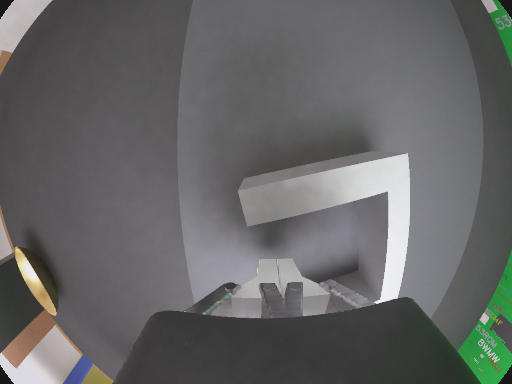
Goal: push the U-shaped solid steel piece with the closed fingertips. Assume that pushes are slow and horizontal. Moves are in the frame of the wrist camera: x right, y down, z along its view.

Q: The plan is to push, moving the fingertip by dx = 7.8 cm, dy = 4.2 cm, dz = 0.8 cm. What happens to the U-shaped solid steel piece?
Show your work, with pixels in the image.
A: The push goes from [275, 273] to [375, 307].
In the image, it goes mostly right.
The center of mass is at [348, 248].
The push's line passes below the center of mass.
Pushing right, below the center of mass, turns it counterclockwise.
Answer: It slides, and turns counterclockwise by about 35° (seen from above).

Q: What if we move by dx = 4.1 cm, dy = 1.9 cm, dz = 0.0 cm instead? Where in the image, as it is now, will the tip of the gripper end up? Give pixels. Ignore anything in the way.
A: [341, 295]

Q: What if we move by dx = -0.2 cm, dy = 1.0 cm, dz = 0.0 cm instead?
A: [270, 289]

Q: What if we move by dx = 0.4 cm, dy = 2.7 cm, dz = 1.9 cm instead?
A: [276, 297]

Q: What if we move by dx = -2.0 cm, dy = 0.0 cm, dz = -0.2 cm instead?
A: [237, 275]

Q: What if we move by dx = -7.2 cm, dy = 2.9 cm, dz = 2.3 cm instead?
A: [172, 290]

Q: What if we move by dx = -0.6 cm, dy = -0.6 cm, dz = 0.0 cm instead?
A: [263, 263]
